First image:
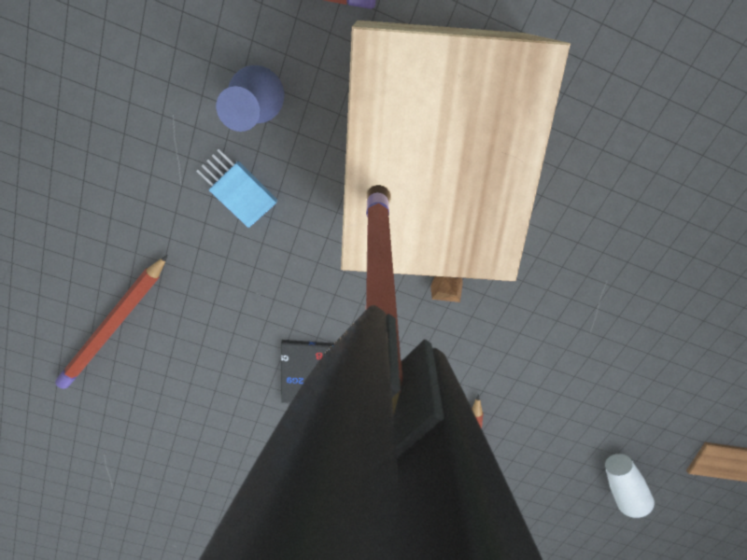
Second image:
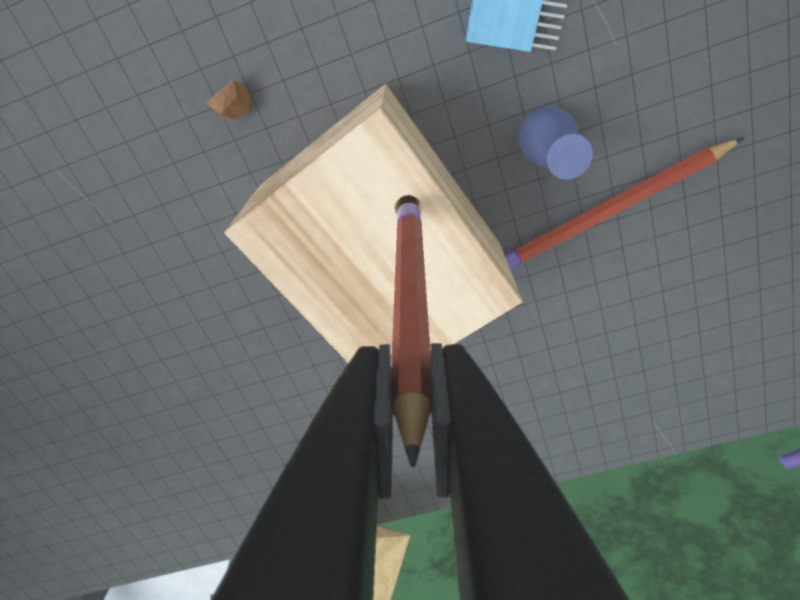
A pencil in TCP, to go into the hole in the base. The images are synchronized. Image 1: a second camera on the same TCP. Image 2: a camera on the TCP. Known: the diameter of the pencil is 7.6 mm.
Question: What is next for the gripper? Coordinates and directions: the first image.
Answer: It's lined up and straight, so slide it straight in.
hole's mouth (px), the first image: (378, 196)
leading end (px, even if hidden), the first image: (377, 202)
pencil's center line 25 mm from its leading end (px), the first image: (378, 231)
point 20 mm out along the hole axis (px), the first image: (378, 217)
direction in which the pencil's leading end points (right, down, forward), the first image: [0.00, -0.48, 0.88]
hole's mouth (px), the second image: (408, 207)
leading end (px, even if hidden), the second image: (409, 213)
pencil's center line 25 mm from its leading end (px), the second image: (409, 244)
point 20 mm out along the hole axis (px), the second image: (408, 230)
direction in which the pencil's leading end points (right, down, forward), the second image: [0.02, -0.48, 0.87]
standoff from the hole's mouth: 6 mm
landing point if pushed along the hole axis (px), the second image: (408, 207)
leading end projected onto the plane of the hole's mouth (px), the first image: (377, 196)
